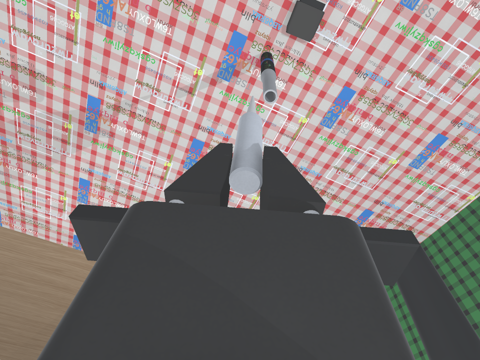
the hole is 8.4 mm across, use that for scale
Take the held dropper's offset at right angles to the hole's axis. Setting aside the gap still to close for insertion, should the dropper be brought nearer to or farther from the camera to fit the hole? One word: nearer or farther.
farther

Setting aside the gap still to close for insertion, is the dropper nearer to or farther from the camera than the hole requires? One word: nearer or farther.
nearer
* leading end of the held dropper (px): (252, 96)
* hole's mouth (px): (270, 96)
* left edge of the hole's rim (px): (264, 97)
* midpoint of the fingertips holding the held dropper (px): (247, 161)
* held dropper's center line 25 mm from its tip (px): (251, 109)
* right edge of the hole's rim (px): (275, 96)
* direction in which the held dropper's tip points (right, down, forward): [0.07, -0.57, 0.82]
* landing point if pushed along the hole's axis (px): (253, 89)
